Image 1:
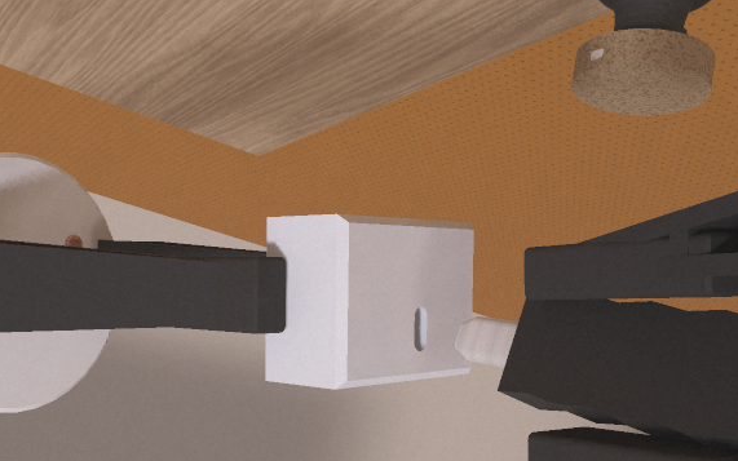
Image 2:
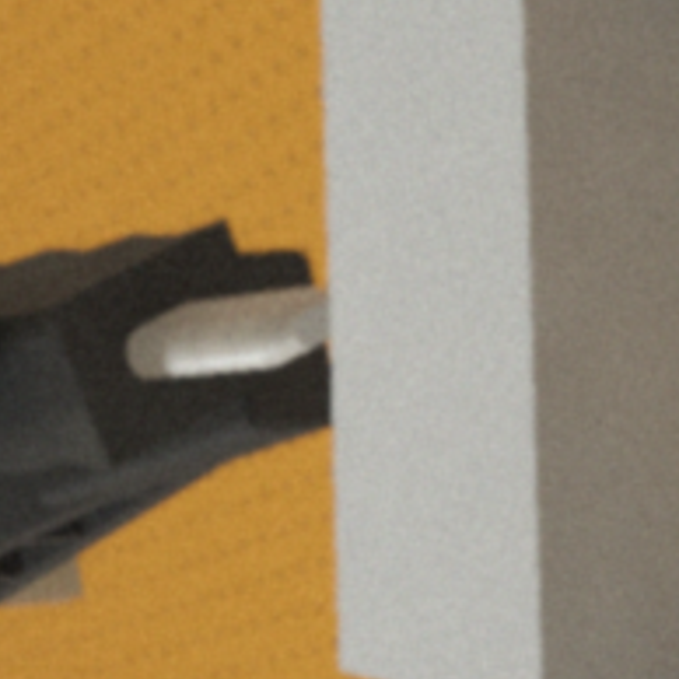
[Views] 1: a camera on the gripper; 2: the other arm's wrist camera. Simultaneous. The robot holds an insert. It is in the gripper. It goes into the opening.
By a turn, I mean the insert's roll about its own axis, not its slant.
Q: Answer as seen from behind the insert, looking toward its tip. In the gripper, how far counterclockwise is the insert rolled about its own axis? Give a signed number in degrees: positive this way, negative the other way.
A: -20
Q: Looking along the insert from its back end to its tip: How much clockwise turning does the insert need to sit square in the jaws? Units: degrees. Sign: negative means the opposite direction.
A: -20
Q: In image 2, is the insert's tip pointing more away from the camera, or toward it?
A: Toward
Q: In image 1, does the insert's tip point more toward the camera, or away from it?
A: Away
